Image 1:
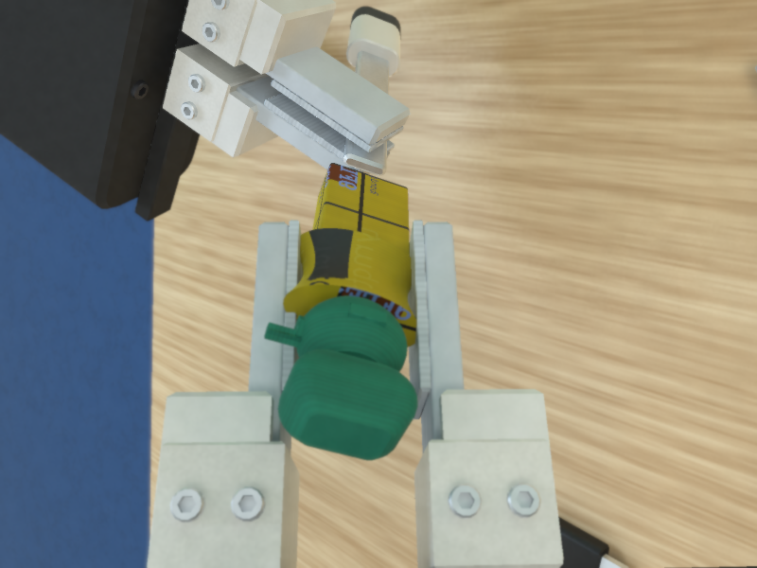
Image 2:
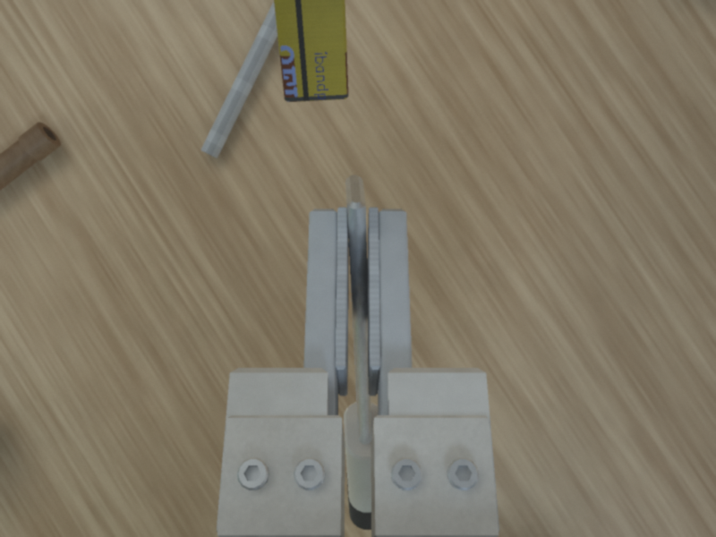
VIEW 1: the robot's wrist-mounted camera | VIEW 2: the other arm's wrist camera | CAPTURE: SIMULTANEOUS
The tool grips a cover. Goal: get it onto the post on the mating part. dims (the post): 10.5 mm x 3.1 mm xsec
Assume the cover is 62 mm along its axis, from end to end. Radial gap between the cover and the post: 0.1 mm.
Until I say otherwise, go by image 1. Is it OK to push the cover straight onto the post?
No. Move the cover 5.5 mm away from the viewer. Then push it straight on.
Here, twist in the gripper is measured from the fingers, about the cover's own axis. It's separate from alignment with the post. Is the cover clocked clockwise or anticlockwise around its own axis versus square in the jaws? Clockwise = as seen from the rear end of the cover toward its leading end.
Clockwise
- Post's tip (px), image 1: (364, 166)
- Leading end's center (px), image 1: (362, 192)
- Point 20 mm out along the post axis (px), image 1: (361, 213)
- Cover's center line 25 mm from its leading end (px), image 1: (357, 267)
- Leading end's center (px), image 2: (316, 78)
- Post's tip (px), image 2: (355, 188)
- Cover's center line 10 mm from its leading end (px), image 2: (311, 9)
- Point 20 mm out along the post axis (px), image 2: (350, 77)
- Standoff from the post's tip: 20.9 mm
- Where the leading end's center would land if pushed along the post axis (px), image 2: (324, 194)
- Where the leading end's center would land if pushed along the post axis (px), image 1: (366, 144)
